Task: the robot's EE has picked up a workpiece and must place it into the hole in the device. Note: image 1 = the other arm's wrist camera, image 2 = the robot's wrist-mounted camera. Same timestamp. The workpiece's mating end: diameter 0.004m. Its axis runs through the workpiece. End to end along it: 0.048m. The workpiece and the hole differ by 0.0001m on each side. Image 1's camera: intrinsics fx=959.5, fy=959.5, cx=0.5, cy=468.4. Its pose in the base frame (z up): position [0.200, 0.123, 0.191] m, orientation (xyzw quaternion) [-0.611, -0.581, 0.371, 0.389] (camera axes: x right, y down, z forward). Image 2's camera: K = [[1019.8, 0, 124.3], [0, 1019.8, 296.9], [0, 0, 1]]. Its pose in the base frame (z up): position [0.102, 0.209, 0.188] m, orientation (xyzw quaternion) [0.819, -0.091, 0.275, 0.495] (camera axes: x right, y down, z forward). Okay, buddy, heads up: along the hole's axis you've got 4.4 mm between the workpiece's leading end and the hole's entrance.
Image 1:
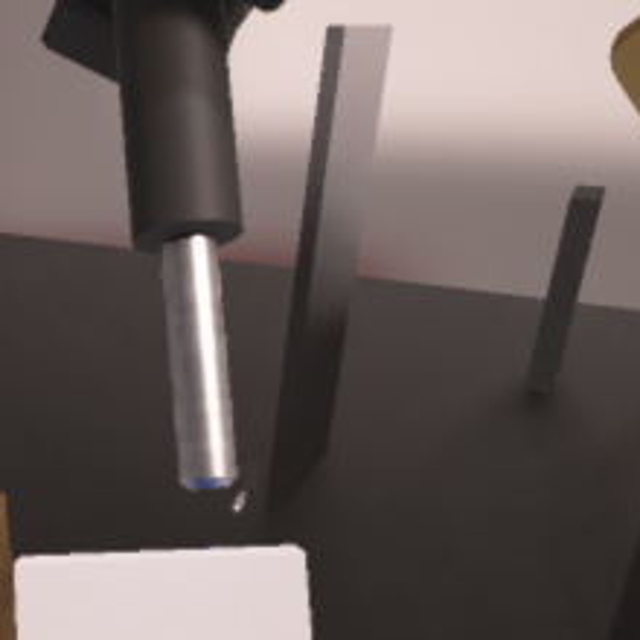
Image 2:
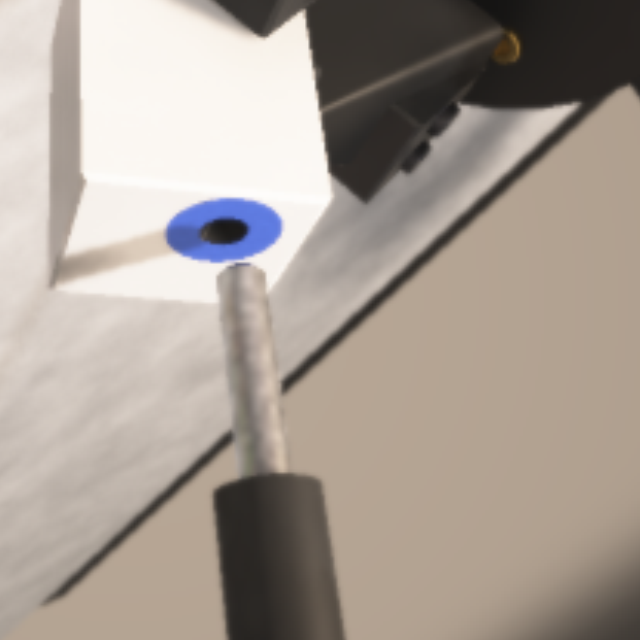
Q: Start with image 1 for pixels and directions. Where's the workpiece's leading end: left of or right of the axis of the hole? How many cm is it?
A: 0.12 cm right
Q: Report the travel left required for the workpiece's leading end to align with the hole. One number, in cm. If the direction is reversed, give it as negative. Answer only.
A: +0.12
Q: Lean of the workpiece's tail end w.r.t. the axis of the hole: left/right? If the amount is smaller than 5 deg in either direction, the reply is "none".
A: none
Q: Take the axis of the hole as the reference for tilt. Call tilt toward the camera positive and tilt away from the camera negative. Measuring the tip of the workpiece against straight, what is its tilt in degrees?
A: -3°
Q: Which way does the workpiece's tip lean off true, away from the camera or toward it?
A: Away
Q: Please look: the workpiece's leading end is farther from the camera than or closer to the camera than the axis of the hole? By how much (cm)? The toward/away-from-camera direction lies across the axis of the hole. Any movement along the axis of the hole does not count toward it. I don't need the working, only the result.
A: 0.05 cm closer
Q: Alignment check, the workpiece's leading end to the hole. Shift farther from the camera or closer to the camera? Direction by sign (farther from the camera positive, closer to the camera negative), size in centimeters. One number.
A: +0.05
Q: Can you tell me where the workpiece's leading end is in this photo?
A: [209, 487]
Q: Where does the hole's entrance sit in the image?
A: [195, 551]
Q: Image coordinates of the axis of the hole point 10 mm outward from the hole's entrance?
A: [186, 411]
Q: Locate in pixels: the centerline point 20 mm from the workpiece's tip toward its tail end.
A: [184, 210]
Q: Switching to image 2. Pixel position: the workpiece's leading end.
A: [239, 271]
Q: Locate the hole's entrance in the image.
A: [223, 231]
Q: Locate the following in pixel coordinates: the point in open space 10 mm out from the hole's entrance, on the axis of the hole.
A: [233, 339]
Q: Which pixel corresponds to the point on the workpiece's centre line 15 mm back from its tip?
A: [262, 450]
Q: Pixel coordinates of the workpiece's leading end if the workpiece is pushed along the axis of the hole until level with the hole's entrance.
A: [235, 224]
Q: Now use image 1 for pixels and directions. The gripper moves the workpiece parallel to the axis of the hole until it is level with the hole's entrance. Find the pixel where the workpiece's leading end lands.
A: [213, 550]
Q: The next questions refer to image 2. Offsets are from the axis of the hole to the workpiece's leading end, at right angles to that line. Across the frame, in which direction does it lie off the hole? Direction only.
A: right
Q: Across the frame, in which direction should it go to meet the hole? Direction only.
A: left
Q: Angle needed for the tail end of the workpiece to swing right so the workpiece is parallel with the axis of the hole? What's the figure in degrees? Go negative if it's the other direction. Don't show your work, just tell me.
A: -2
